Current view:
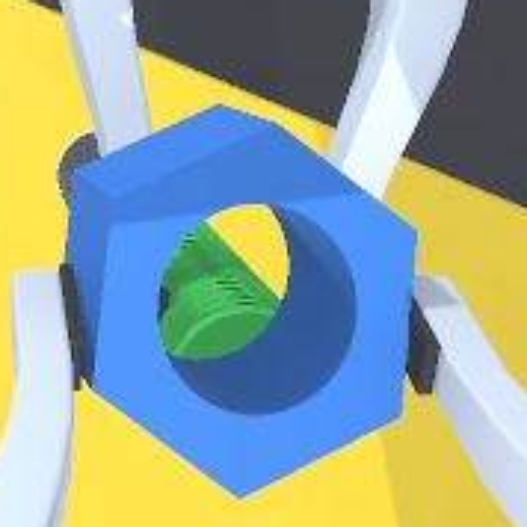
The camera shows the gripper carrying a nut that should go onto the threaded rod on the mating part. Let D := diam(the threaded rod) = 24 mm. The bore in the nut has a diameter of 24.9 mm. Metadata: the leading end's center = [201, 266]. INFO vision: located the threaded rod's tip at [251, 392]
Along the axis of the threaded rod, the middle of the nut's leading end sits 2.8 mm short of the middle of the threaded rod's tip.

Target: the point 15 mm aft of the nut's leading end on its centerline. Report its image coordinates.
[241, 296]

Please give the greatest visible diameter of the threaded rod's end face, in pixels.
162

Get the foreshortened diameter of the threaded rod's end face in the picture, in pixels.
156

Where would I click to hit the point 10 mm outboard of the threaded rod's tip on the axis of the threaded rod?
[270, 420]

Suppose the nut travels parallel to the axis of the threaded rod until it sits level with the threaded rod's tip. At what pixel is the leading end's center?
[196, 260]

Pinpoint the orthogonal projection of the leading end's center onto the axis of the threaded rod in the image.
[256, 400]

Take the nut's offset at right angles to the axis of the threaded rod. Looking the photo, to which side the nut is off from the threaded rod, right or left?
Left

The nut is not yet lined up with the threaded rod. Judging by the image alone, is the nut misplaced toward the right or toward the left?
Toward the left

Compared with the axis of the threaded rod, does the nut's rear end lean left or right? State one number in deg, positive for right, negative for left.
8

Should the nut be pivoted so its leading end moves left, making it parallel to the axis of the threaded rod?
No

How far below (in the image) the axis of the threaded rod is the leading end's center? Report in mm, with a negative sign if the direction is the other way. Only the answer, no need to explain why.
-18
